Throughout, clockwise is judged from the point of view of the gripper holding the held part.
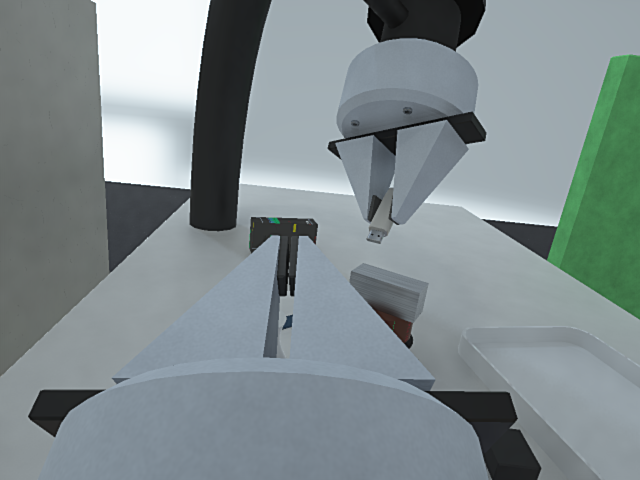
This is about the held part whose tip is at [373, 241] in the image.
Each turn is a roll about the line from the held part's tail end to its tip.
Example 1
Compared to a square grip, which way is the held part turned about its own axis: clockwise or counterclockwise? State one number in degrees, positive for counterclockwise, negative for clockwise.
23
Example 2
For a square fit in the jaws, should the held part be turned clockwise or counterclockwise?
Clockwise
